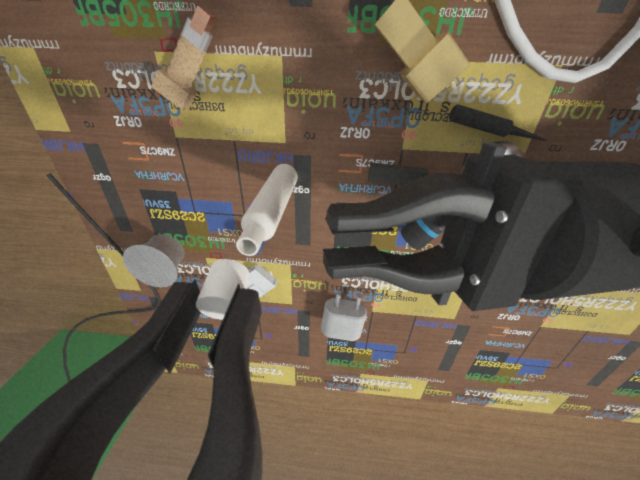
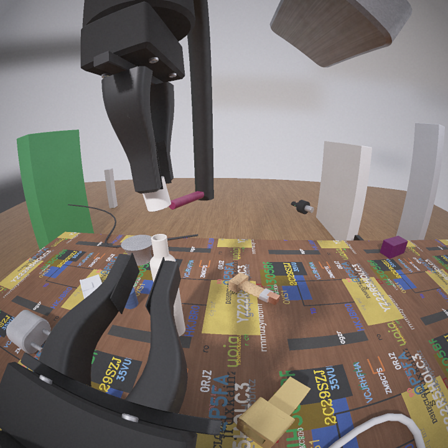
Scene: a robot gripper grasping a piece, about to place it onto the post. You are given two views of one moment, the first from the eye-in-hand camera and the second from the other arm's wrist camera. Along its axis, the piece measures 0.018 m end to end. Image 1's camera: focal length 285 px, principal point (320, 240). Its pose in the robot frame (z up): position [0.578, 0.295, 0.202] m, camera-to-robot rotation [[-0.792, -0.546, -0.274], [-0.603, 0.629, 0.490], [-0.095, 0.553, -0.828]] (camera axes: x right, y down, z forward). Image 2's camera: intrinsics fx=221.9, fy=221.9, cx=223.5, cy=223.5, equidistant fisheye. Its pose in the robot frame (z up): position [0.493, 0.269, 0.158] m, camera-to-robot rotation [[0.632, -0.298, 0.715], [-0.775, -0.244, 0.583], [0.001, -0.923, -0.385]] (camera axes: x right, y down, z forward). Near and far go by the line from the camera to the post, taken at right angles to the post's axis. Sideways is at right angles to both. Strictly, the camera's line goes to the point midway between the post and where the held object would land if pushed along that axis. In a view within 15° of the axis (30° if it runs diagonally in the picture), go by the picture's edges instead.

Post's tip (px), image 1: (247, 247)
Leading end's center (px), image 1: (230, 271)
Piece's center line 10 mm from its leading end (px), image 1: (223, 291)
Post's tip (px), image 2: (158, 237)
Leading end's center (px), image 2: (159, 206)
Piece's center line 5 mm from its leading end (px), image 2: (157, 199)
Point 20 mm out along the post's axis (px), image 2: (155, 209)
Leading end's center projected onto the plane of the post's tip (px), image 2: (162, 237)
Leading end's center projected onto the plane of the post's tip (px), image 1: (246, 242)
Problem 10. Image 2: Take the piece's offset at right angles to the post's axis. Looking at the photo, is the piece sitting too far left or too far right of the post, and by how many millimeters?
Too far right, 2.7 mm
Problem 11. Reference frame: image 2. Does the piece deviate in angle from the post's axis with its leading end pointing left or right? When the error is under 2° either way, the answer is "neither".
Right
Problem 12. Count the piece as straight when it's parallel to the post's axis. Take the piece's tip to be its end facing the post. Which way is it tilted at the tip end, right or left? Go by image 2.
right
